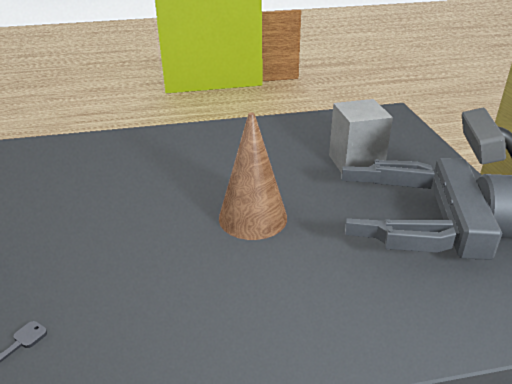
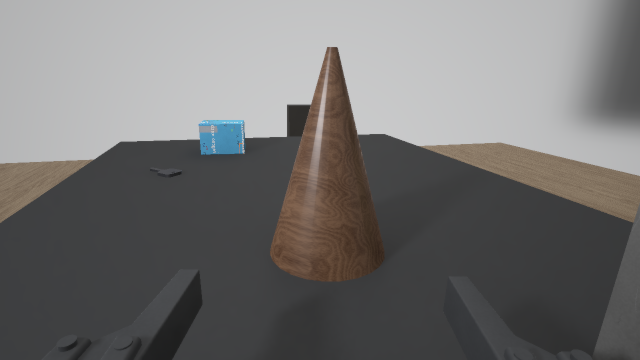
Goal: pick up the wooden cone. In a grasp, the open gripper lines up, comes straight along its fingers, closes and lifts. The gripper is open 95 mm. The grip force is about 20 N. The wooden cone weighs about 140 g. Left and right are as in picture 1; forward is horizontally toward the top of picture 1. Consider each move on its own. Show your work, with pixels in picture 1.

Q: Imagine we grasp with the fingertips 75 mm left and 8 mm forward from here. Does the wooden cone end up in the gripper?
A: Open fingertips: (272, 220) and (278, 172)
Their height above the table: 36 mm
Way in: clear.
The fingers overlap it by 5 mm from their tips.
They only catch its edge, so the first finger pushes it aside.
Answer: No.

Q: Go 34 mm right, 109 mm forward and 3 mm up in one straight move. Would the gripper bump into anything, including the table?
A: Path of the gripper's tip: (343, 198) to (357, 147)
Height above the table: 36 mm to 39 mm
After 46 mm, a finger hits the plastic block at (376, 153).
Answer: Yes.

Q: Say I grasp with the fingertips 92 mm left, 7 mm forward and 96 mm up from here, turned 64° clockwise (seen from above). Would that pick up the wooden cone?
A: Open fingertips: (214, 124) and (302, 109)
Their height above the table: 132 mm
Way in: clear.
Between the pads: nothing. They close 3 mm short of it.
Answer: No.

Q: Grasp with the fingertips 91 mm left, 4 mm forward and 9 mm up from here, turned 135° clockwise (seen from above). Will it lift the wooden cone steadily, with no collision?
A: Open fingertips: (235, 172) and (290, 209)
Their height above the table: 46 mm
Way in: clear.
The fingers overlap it by 31 mm from their tips.
Width at the pads: 58 mm
Once gripped, the pads press on it about 15° from head-on.
Weight: about 140 g
Center of mass: (252, 192)
The pads can hold that.
Answer: Yes.

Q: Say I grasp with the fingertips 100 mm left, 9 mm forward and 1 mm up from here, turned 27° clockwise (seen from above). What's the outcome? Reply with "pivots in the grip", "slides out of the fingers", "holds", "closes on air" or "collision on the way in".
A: Open fingertips: (228, 215) and (275, 174)
Their height above the table: 37 mm
Way in: clear.
The fingers overlap it by 29 mm from their tips.
Width at the pads: 63 mm
Once gripped, the pads press on it about 15° from head-on.
Weight: about 140 g
Center of mass: (252, 192)
The pads can hold that.
Answer: holds

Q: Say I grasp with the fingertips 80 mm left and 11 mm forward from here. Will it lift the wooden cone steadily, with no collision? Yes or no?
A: Open fingertips: (267, 218) and (274, 171)
Their height above the table: 36 mm
Way in: clear.
The fingers overlap it by 11 mm from their tips.
They meet a corner or a slope.
That's too steep for friction to hold.
Answer: No
